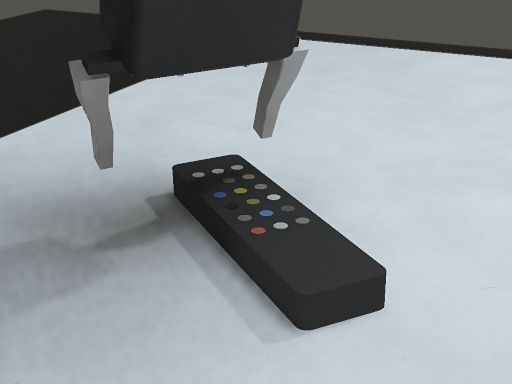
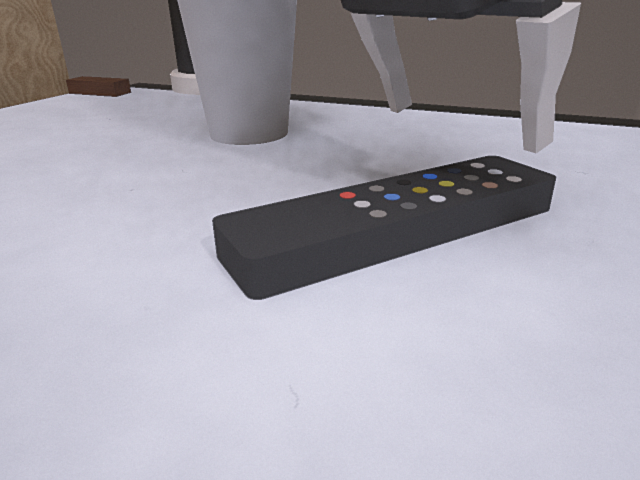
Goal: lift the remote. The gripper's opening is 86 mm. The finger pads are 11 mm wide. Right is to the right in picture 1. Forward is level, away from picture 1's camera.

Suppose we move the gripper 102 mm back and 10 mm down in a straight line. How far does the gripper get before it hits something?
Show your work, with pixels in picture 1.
Path of the gripper's tip: [186, 146] to [168, 251]
Height above the table: 39 mm to 28 mm
Nothing is in the way.
Answer: All the way
